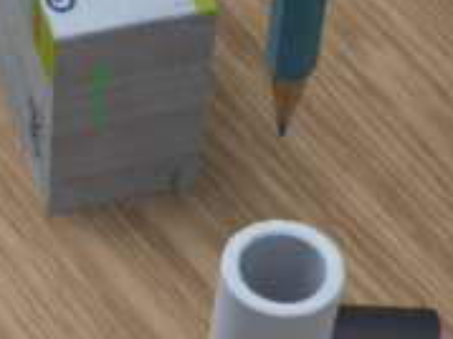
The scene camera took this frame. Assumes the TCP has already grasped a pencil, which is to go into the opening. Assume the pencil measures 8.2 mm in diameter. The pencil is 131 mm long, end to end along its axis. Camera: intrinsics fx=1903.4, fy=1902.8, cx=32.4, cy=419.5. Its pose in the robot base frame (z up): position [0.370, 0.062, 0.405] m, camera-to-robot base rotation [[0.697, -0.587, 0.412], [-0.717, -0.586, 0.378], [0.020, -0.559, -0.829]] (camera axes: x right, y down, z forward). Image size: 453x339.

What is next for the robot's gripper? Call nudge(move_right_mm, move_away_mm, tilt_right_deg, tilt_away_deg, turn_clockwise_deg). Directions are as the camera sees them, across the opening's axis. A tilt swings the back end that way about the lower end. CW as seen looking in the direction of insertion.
nudge(4.7, -2.7, 2, 4, 0)
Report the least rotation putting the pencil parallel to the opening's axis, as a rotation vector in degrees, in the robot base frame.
[0, 5, 0]
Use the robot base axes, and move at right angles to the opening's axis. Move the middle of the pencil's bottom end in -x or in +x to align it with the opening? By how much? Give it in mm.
+x, 0.2 mm
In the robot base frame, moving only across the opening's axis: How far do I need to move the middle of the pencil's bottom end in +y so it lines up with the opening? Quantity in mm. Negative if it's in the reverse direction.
-5.4
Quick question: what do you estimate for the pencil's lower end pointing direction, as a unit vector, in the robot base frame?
[0.08, 0.01, -1.00]
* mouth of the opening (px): (283, 266)
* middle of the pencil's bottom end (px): (281, 135)
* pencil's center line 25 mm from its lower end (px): (294, 31)
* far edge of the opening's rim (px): (289, 233)
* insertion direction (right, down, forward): [-0.02, 0.56, 0.83]
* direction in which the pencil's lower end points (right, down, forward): [0.03, 0.51, 0.86]
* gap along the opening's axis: 29.9 mm
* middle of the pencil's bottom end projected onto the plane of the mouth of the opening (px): (259, 250)
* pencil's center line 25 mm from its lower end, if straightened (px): (302, 24)
